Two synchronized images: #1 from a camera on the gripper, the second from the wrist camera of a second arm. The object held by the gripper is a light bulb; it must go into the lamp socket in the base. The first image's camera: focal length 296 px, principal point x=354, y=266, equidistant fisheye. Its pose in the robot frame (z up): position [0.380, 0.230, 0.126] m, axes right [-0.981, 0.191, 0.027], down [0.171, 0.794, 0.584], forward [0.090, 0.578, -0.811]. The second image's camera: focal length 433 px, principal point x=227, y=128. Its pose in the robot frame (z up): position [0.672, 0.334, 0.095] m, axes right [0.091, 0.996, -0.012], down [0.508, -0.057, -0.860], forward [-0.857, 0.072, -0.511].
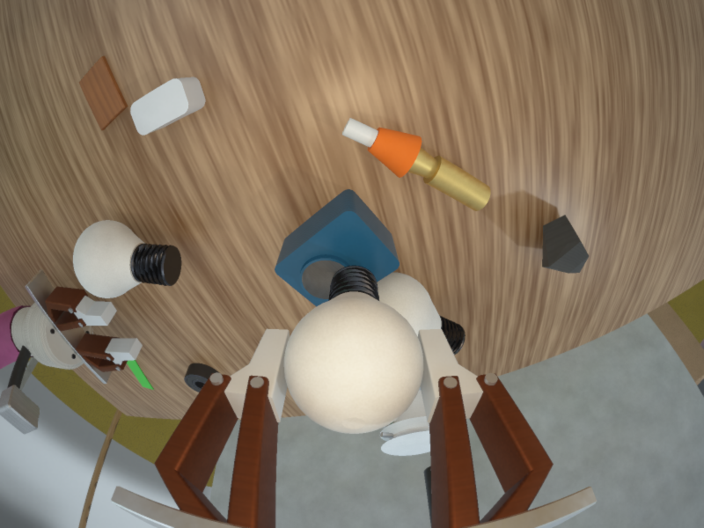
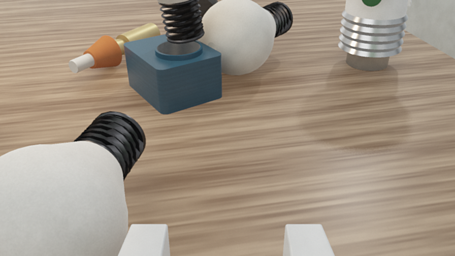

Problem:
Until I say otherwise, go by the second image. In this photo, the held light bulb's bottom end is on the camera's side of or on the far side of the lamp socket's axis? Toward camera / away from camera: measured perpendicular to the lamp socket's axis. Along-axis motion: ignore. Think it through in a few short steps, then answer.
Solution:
The second image: leading end at x=185, y=37, lamp socket at x=178, y=47
The first image: leading end at x=354, y=284, lamp socket at x=326, y=280
Let g be the gap along the axis, d the offset away from the second image's camera, and s the offset to the right in the second image
s ≈ 5.0 mm
In the second image it looks 6.3 mm out along the axis: 0.94 g + 0.34 d = 6.3
In the first image it looks 15.0 mm across the axis (right is positive): 0.95 d + 0.32 s = 15.0
Solving: g = 1.6 mm, d = 14.1 mm
So: far side
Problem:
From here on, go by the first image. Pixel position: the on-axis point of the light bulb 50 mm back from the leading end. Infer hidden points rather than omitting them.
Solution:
x=353, y=350
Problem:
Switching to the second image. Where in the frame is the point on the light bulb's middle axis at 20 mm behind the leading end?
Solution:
x=180, y=6
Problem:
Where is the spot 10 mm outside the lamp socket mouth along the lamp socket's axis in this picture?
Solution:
x=177, y=31
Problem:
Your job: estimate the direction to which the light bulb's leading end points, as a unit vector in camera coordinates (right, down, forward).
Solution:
[0.13, 0.84, 0.52]
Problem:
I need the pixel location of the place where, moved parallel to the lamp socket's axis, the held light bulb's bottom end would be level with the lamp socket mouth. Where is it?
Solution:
x=185, y=39
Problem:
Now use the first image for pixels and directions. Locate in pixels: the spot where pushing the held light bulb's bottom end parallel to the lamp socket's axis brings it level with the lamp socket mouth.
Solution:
x=353, y=283
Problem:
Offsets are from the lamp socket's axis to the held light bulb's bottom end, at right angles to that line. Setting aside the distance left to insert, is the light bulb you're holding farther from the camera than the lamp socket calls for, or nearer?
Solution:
Farther
